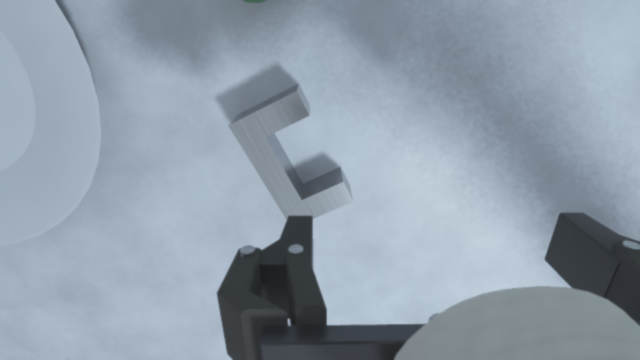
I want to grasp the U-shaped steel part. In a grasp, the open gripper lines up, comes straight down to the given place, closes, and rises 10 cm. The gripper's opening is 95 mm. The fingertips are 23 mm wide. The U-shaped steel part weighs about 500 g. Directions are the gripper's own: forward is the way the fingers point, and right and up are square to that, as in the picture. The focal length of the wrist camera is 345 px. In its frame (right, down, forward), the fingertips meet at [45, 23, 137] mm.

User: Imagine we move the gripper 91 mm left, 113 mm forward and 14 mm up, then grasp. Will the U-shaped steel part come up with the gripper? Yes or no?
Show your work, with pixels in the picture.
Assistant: Open fingertips: [179, 127] and [320, 125]
Their height above the table: 7 mm
Way in: clear.
The fingers overlap it by 19 mm from their tips.
Width at the pads: 44 mm
Once gripped, the pads press on it about 20° from head-on.
Weight: about 500 g
Center of mass: [288, 161], 30 mm horizontally from the middle of where it's gripped
The pads can hold that.
Answer: Yes

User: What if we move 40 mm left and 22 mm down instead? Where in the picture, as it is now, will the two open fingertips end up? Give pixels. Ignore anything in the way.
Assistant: [218, 285] and [442, 282]

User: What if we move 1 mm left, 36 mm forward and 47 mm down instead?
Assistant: [313, 273] and [485, 271]

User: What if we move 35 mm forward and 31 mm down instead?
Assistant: [314, 251] and [494, 248]

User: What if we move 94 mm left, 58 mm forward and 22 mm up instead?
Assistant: [132, 142] and [314, 140]

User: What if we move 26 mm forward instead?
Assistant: [313, 207] and [517, 205]

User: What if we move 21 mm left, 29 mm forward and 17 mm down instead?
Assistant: [272, 235] and [464, 233]

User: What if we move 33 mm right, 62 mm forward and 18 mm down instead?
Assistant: [371, 203] and [533, 202]

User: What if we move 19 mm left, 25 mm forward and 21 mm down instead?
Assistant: [276, 246] and [470, 244]
